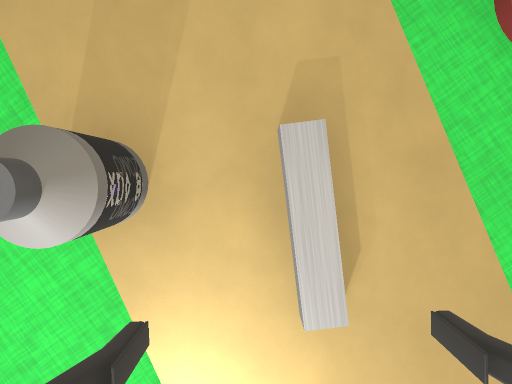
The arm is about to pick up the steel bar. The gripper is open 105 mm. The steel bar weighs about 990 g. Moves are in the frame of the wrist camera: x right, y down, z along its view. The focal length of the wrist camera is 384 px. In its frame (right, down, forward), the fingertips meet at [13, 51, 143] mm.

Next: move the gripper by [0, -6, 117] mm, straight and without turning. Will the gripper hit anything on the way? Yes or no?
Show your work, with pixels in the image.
Path of the gripper's tip: [289, 327] to [275, 258]
Height above the table: 145 mm to 28 mm
Nothing is in the way.
Answer: No
